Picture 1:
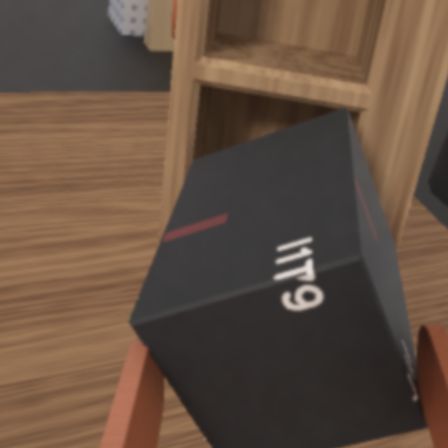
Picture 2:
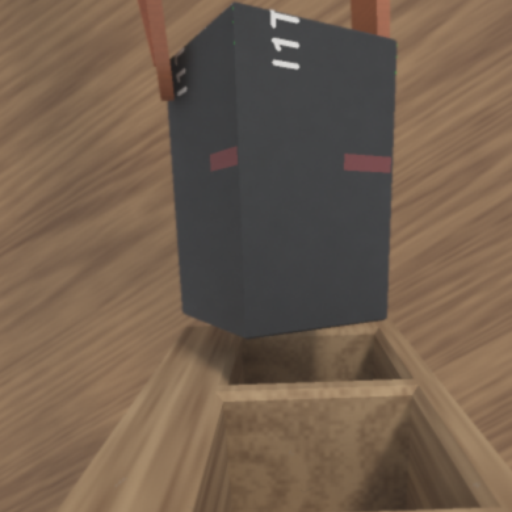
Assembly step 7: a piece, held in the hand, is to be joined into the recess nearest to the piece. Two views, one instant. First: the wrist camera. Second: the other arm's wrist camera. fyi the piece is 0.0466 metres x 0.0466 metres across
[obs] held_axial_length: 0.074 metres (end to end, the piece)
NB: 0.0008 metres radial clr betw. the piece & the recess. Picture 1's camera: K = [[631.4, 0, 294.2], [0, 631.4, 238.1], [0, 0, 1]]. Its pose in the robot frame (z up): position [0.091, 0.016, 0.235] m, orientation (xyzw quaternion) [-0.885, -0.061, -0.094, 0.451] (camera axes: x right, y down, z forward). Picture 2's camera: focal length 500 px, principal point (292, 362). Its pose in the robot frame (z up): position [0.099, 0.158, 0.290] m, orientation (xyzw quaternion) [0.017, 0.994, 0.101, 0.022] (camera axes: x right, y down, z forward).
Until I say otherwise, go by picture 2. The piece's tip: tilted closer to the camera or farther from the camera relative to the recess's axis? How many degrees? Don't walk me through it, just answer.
4 degrees closer

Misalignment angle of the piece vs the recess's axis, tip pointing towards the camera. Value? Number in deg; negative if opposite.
+4

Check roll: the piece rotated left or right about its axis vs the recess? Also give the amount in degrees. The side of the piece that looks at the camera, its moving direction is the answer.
31 degrees right

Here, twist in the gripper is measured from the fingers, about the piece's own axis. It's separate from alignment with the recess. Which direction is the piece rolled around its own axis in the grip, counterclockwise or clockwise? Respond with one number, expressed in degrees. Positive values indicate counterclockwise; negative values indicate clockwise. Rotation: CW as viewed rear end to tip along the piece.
+19

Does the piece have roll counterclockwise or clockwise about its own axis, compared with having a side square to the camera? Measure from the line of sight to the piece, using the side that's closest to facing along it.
counterclockwise

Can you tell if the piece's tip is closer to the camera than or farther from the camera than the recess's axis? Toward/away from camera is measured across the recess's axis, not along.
farther

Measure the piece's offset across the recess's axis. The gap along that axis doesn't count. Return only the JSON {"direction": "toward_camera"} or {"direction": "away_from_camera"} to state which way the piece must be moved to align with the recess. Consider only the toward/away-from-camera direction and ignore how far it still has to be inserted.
{"direction": "toward_camera"}
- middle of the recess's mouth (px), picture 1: (268, 175)
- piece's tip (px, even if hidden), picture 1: (297, 202)
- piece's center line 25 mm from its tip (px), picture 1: (294, 247)
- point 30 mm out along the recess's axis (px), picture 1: (264, 218)
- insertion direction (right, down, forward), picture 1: [0.00, -0.47, 0.88]
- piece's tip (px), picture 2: (279, 317)
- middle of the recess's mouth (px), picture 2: (311, 351)
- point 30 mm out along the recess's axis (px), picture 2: (309, 254)
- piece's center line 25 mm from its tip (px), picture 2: (278, 234)
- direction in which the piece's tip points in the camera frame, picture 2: [0.01, 0.97, 0.26]
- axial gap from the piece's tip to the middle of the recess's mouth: 10.8 mm
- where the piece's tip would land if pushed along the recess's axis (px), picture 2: (281, 350)
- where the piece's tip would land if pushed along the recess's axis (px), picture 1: (297, 187)

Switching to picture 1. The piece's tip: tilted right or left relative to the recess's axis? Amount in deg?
1 degree right

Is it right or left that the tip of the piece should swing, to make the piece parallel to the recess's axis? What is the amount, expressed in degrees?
1 degree left
